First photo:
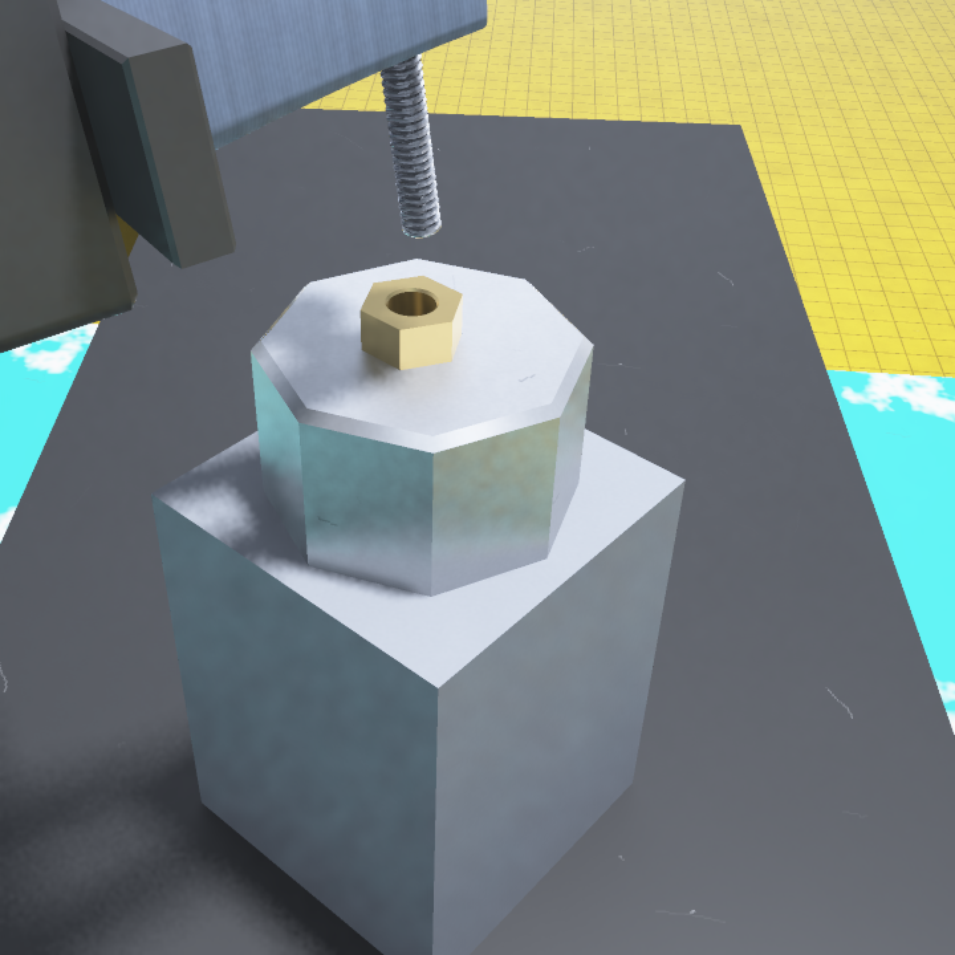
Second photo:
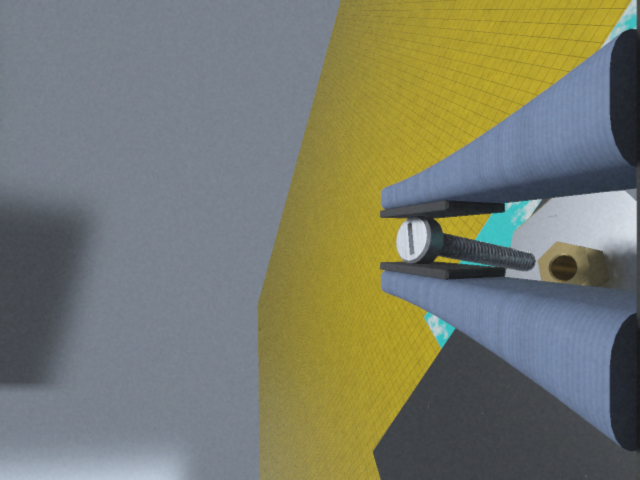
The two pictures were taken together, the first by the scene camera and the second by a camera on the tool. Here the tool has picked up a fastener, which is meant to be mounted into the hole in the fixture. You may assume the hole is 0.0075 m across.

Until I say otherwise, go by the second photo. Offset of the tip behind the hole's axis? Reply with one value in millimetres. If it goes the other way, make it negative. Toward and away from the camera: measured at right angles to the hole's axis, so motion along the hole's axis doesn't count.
1.6
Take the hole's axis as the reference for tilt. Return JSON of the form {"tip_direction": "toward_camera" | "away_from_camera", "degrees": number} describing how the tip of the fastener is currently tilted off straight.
{"tip_direction": "away_from_camera", "degrees": 8}
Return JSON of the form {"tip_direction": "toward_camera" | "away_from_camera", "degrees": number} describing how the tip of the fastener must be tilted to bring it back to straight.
{"tip_direction": "toward_camera", "degrees": 8}
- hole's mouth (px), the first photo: (412, 301)
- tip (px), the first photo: (421, 228)
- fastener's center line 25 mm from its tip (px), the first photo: (401, 69)
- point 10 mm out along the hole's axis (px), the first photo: (412, 244)
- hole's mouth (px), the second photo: (562, 267)
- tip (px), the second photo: (525, 261)
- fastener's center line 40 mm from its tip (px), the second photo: (420, 240)
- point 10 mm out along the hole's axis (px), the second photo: (537, 263)
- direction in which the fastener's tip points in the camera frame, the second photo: [0.89, 0.15, 0.42]
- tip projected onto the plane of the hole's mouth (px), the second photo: (556, 267)
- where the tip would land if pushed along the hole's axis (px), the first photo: (421, 299)
